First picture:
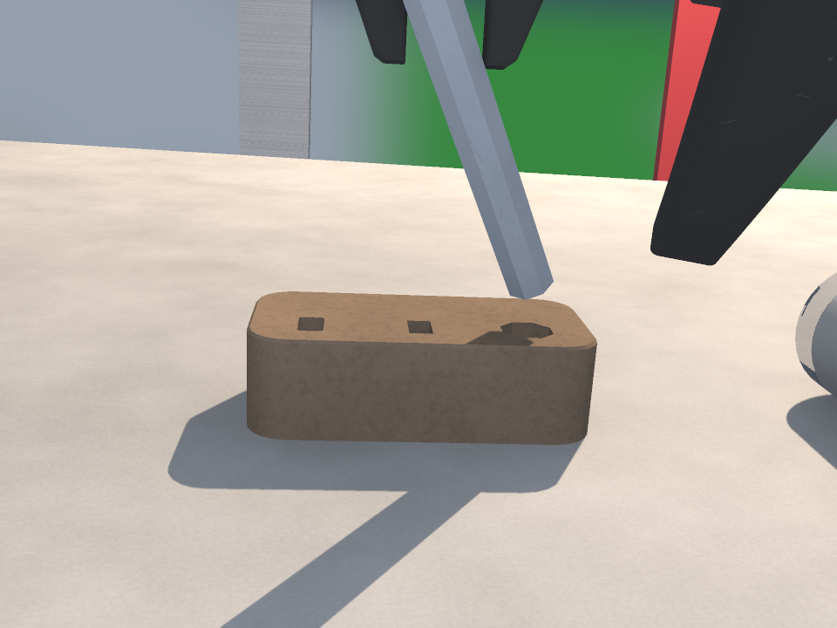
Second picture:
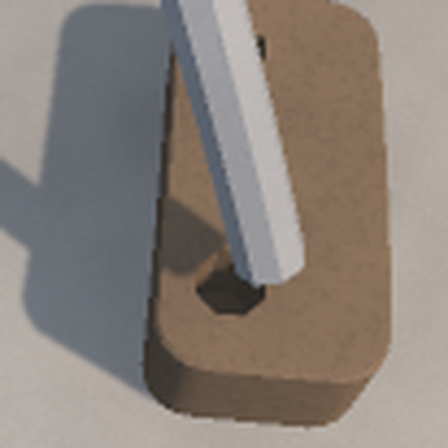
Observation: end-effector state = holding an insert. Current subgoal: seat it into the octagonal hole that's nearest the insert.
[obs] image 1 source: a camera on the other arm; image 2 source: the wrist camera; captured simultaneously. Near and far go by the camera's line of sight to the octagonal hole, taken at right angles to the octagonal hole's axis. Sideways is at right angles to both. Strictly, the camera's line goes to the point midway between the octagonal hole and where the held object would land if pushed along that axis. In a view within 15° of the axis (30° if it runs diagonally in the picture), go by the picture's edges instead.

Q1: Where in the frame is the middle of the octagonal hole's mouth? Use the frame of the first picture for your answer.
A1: (526,330)
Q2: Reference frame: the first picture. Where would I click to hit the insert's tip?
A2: (530,284)
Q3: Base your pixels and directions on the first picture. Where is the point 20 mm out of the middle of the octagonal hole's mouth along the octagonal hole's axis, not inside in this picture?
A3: (534,239)
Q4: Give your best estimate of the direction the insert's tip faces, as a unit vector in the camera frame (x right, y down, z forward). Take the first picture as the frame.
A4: [0.32, 0.72, 0.61]
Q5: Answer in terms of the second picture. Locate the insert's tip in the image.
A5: (271,264)
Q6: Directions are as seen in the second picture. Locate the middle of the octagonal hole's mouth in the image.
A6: (231,282)
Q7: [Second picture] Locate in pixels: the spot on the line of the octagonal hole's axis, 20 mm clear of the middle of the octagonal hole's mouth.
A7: (252,219)
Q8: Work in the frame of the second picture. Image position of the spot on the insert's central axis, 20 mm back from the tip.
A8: (244,152)
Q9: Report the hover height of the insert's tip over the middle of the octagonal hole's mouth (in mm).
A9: 9.1
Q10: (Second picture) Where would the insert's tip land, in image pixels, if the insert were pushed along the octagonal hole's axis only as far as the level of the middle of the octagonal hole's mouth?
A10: (260,290)
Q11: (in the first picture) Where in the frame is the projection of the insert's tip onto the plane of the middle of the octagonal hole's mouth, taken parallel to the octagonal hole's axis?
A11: (527,323)
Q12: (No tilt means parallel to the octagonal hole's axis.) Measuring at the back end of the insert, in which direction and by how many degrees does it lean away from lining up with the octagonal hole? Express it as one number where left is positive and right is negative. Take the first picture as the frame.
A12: +18°
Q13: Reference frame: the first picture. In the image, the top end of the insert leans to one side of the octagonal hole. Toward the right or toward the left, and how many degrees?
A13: Toward the left, 18°
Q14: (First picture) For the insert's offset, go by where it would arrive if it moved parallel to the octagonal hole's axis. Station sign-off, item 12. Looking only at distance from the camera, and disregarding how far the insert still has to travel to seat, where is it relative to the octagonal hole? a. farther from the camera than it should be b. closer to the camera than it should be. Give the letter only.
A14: a
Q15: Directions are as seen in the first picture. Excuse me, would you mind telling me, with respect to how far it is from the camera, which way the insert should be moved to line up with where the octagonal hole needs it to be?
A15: Nearer the camera
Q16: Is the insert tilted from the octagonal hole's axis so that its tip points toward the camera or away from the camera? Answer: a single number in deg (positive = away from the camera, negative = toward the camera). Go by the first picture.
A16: 26
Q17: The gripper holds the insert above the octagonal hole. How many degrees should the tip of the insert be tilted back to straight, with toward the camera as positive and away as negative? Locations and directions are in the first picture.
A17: +26°
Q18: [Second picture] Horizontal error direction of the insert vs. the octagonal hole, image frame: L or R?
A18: R
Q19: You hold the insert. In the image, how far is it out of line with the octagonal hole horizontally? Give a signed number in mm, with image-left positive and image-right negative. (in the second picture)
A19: -4.7 mm
